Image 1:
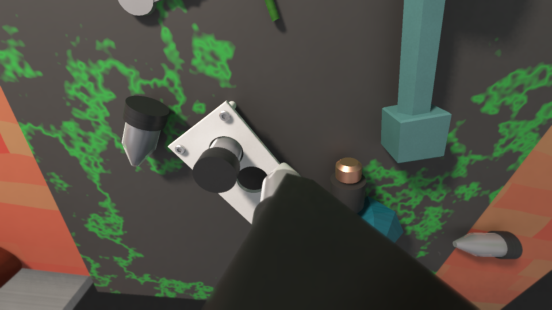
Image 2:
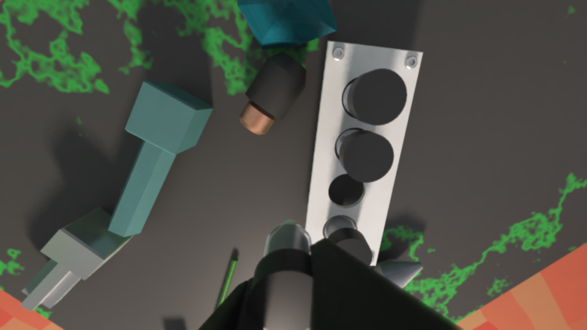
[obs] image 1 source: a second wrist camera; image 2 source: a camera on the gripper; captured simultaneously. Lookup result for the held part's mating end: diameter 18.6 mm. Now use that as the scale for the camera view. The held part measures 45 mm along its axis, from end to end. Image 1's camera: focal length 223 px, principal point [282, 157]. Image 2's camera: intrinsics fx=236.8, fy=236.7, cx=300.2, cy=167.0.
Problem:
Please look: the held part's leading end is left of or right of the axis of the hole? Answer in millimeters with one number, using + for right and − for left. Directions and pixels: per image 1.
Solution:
16.6

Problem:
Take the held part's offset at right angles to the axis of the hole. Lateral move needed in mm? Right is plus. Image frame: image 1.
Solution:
-16.6 mm

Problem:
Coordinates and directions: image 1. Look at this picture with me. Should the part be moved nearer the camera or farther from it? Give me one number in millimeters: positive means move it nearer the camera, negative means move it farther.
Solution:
-28.4 mm

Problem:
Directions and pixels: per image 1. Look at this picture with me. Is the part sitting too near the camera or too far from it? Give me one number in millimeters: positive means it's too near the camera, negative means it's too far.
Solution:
+28.4 mm
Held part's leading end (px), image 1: [283, 166]
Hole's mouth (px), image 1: [252, 180]
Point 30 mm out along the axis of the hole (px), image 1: [245, 212]
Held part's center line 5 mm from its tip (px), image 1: [283, 172]
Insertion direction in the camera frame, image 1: [0.00, -0.49, 0.87]
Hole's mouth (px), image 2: [346, 191]
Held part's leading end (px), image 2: [289, 223]
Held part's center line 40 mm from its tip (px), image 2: [287, 288]
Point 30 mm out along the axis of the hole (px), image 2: [361, 216]
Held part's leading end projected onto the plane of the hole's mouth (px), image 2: [290, 201]
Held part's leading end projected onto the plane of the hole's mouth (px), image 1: [283, 144]

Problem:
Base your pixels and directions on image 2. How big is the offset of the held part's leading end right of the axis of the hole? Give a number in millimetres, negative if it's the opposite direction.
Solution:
-32.8

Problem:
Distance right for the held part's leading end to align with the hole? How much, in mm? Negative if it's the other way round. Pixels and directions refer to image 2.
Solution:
32.8
